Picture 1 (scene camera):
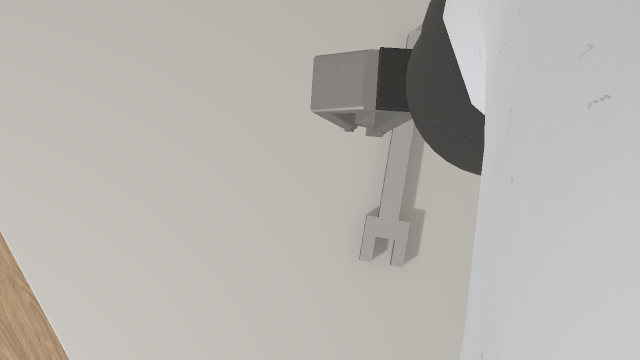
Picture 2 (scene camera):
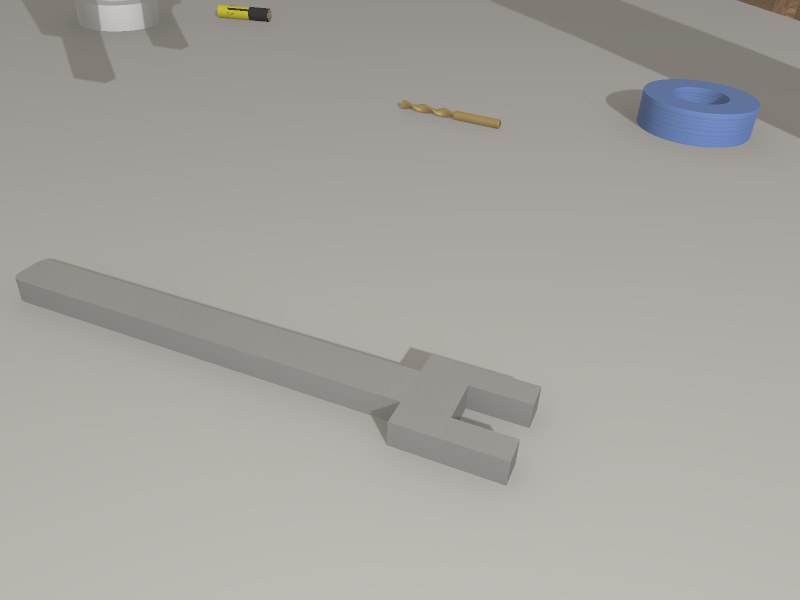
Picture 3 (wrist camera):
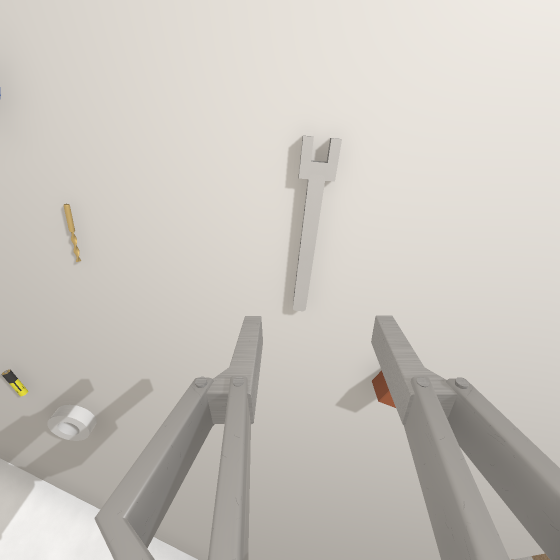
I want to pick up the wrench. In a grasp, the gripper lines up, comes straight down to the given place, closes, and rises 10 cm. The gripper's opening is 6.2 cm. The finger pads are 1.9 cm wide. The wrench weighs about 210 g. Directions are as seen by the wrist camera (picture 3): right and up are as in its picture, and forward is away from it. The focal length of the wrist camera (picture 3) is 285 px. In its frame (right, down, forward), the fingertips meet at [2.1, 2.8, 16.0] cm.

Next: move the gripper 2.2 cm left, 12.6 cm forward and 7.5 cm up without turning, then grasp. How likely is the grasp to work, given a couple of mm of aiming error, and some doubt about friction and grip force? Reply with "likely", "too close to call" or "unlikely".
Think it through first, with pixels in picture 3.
Open fingertips: [247, 233] and [309, 232]
Their height above the table: 0.6 cm
Way in: a finger hits the wrench at [309, 242].
Answer: unlikely

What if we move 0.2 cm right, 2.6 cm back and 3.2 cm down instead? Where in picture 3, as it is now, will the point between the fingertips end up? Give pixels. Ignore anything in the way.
[329, 407]

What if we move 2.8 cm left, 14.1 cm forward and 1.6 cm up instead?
[272, 291]

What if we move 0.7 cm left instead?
[304, 329]

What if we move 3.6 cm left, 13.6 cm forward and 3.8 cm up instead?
[265, 270]
